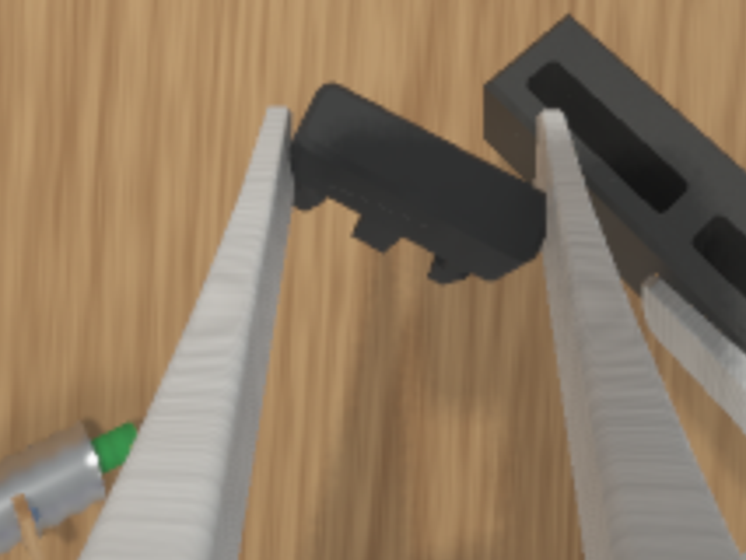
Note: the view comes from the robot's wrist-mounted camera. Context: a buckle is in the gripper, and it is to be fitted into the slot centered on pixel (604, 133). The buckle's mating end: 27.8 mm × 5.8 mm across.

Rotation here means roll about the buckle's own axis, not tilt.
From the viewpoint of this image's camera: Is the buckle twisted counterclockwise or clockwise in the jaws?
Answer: clockwise
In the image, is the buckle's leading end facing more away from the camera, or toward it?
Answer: away
